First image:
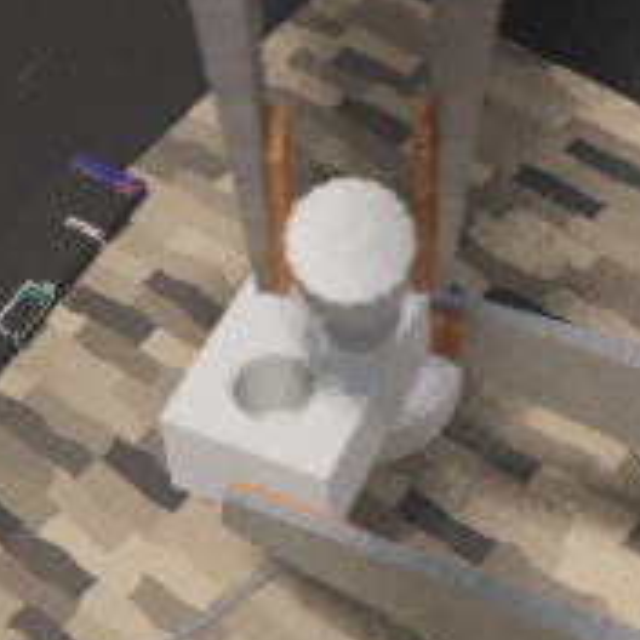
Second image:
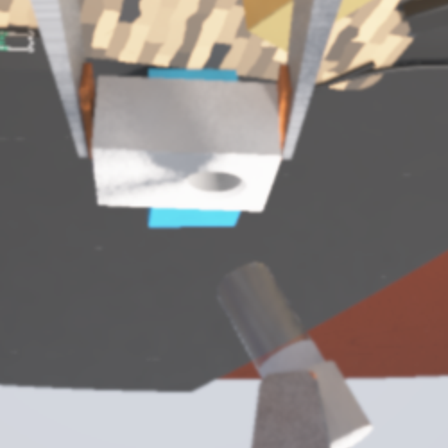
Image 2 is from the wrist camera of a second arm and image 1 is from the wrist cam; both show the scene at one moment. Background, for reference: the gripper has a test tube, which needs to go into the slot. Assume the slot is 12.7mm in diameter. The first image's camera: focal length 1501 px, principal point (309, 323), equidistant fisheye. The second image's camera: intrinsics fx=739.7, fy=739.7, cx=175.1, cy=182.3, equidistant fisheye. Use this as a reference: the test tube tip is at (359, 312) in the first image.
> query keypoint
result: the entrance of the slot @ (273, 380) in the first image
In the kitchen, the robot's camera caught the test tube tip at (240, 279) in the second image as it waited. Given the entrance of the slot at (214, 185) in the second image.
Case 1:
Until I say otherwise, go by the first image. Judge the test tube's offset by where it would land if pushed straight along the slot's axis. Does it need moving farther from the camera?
Yes.

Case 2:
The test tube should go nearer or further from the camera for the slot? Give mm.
Further, 11 mm.

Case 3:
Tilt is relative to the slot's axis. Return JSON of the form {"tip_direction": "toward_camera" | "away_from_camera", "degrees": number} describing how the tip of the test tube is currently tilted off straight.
{"tip_direction": "away_from_camera", "degrees": 28}

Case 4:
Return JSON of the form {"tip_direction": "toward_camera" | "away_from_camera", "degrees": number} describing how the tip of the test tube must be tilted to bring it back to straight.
{"tip_direction": "toward_camera", "degrees": 28}

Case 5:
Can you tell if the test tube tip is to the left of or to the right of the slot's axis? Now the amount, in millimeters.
13 mm right

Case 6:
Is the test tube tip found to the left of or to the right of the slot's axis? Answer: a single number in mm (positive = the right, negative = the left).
13

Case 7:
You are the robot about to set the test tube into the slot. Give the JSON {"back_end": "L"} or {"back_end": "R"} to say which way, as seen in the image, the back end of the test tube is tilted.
{"back_end": "L"}
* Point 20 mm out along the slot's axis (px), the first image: (265, 296)
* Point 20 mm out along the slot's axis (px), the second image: (214, 267)
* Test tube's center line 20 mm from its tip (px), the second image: (289, 364)
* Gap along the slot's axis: 28 mm
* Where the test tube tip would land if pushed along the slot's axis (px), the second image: (238, 152)
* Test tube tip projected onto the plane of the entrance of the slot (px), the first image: (361, 432)

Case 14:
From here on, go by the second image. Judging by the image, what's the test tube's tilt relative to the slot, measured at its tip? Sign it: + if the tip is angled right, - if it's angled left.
-27°

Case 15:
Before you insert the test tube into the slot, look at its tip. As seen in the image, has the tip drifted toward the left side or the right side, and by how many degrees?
The left side, 27 degrees

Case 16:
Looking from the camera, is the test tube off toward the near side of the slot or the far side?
Near side

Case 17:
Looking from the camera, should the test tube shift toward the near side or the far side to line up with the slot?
Far side
